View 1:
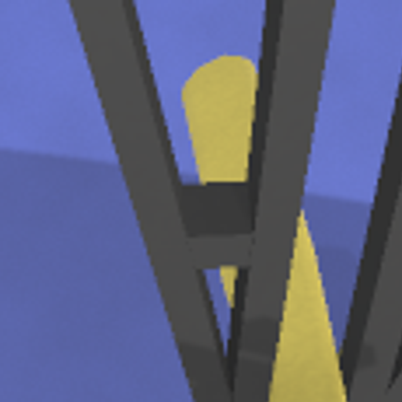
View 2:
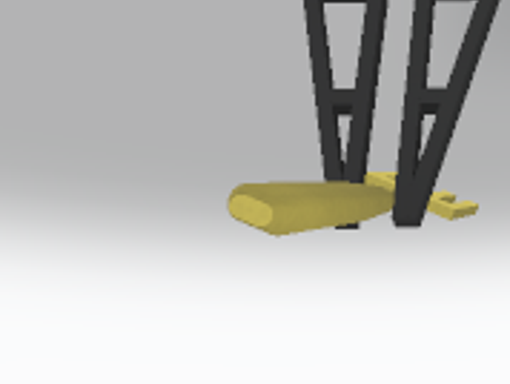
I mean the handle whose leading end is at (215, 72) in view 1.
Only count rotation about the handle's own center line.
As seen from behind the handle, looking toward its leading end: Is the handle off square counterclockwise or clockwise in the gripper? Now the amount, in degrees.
Counterclockwise, 22°
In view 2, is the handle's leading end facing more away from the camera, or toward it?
Toward
